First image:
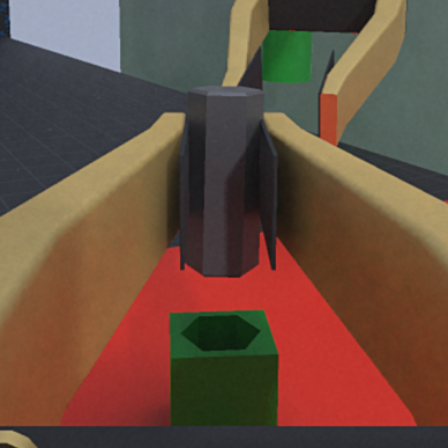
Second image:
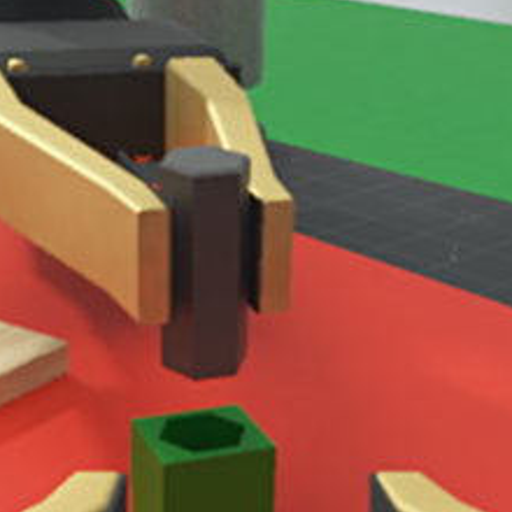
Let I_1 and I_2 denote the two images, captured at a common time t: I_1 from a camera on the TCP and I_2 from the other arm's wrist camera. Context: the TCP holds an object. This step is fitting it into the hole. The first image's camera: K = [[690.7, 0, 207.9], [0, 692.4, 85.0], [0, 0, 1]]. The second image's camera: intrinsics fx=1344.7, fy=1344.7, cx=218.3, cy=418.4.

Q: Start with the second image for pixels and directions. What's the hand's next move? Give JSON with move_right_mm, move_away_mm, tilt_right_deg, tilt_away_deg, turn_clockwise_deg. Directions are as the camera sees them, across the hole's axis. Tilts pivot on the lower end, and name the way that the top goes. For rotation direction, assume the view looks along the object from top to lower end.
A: {"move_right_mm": -0.3, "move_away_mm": 1.4, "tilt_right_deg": 1, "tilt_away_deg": 3, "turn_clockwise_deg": -4}

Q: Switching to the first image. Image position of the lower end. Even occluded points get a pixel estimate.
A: (221, 266)

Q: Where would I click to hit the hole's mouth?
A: (220, 332)

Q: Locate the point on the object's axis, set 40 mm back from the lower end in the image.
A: (225, 102)

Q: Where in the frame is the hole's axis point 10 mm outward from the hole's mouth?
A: (220, 293)

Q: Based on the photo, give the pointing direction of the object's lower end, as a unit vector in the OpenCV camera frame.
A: [-0.02, 1.00, 0.10]

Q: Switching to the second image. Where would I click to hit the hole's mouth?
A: (202, 432)

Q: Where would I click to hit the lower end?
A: (204, 363)

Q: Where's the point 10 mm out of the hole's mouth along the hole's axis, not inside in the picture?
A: (202, 388)

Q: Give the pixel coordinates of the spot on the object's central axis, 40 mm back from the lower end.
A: (205, 174)

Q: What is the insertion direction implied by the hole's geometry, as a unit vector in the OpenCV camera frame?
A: [-0.02, 0.90, 0.43]

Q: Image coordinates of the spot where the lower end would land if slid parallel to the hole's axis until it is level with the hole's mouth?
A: (203, 435)

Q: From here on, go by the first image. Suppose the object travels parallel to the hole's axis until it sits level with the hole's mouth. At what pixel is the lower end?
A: (221, 329)
